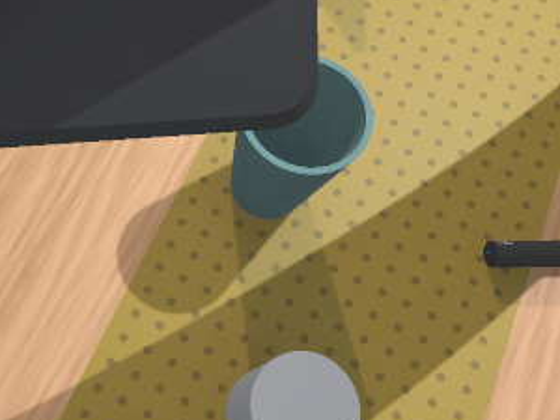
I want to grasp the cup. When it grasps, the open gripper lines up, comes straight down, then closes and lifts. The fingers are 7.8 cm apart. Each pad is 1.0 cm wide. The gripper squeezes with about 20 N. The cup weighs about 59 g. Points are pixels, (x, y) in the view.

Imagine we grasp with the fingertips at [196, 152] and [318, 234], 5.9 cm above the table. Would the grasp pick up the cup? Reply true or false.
false
